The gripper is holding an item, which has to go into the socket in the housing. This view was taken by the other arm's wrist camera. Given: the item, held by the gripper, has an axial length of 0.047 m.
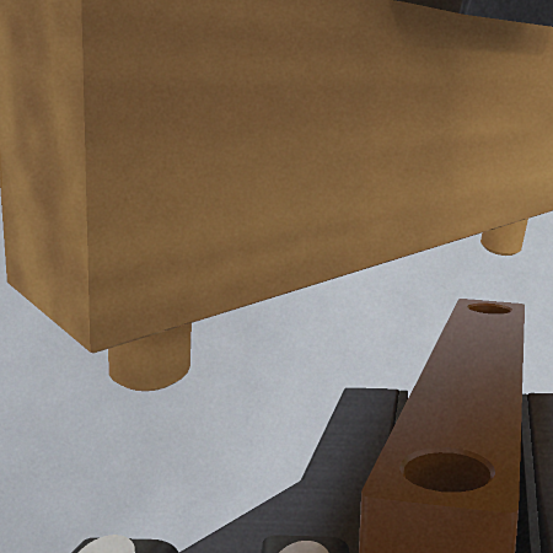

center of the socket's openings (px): (476, 360)
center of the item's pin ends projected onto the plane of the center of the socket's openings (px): (370, 350)

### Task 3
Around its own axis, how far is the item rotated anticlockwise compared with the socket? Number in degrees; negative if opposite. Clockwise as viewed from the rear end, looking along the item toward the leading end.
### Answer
-29
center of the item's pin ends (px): (373, 294)

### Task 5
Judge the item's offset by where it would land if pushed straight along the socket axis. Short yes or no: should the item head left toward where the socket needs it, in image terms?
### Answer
No

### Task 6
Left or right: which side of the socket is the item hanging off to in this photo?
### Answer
left

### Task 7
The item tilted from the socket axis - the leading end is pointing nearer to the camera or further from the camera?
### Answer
further

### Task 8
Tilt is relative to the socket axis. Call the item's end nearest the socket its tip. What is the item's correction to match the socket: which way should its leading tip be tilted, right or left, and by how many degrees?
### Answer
Right, 6 degrees

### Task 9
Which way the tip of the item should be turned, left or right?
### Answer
It should be turned to the right.
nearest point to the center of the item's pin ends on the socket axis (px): (479, 304)

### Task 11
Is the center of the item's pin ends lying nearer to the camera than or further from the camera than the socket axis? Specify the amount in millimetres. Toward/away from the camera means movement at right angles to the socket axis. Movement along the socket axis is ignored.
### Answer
1.7 mm further

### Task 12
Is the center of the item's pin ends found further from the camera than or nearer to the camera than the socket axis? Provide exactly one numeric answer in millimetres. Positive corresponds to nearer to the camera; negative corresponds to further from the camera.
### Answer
-1.7
